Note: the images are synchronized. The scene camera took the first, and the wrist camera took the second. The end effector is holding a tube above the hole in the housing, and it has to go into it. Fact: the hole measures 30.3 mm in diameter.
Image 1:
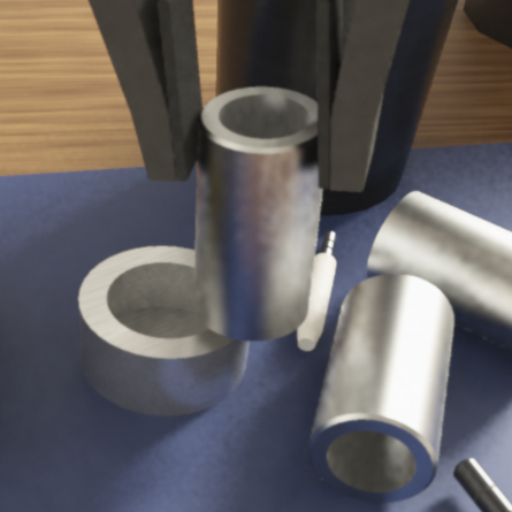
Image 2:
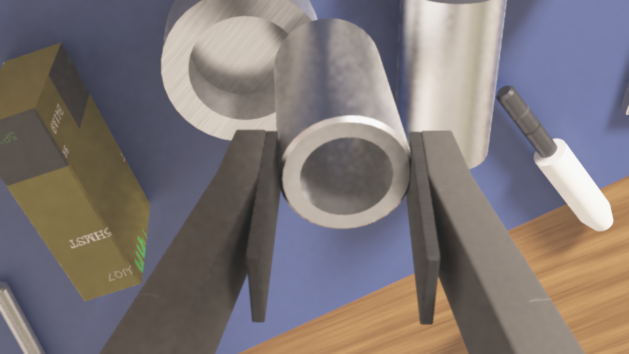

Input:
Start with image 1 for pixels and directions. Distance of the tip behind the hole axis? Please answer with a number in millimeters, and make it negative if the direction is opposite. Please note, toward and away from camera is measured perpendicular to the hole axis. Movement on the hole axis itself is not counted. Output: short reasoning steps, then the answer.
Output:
Image 1: tip at [250, 304], hole at [166, 298]
Image 2: tip at [327, 68], hole at [245, 70]
Let g be the gap along the axis, d the offset away from image 1's camera, and s the offset to the right in image 1
s ≈ 21.1 mm
In image 1 it looks 0.0 mm out along the axis: 0.77 g + 0.64 d - 0.03 s = 0.0
In image 2 it looks 1.3 mm out along the axis: 0.44 g - 0.89 d - 0.15 s = 1.3
Solving: g = 3.5 mm, d = -3.3 mm
=> -3.3
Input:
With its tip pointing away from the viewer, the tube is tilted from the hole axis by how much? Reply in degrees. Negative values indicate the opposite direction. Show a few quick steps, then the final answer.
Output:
If it were straight, the tube would be seen about 51° from end-on
It's seen about 51° from end-on
Its back end leans 51 - 51 = 0°
=> 0
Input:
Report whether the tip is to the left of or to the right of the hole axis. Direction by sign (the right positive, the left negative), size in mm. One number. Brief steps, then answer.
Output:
Tip at [250, 304], hole at [166, 298]
Gap along the axis ≈ 3.6 mm
Pushed straight in, it lands at [249, 315]
Its miss has a component of 84.5 px to the right
Scale that way ≈ 4.01 px/mm
Offset = 84.5 / 4.01 = 21.1 mm
=> 21.1
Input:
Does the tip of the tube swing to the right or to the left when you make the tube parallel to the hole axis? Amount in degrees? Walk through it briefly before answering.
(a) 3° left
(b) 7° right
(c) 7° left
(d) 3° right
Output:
Tip at [250, 304]
50 mm back along its center line: [263, 122]
If it were straight, that would be at [275, 124]
The difference has a component of 11.9 px to the left
At about 4.71 px/mm, that's 11.9 / 4.71 = 2.5 mm
Its back end leans asin(2.5 / 50) = 3° that way, so its tip points to the right
=> a
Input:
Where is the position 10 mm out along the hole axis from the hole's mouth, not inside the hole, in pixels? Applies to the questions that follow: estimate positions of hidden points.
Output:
[168, 267]
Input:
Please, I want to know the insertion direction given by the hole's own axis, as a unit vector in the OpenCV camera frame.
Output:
[-0.01, 0.74, 0.68]
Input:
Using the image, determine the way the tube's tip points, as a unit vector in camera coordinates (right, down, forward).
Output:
[0.04, 0.75, 0.66]
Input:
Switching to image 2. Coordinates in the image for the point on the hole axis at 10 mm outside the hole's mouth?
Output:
[247, 87]
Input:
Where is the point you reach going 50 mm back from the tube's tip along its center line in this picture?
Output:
[345, 173]
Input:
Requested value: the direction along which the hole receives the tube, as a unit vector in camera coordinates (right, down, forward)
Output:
[-0.12, -0.56, 0.82]
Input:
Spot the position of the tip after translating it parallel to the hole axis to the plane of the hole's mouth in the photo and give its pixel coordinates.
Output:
[325, 62]
